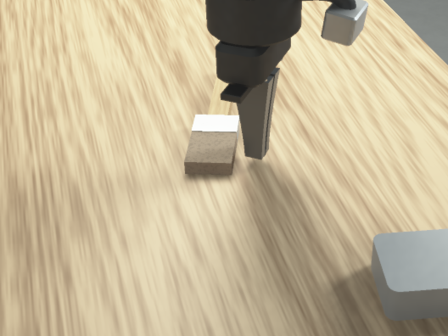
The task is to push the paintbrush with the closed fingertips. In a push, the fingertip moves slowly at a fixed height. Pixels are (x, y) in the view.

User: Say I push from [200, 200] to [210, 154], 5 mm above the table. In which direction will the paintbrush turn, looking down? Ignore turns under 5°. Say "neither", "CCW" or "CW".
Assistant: neither
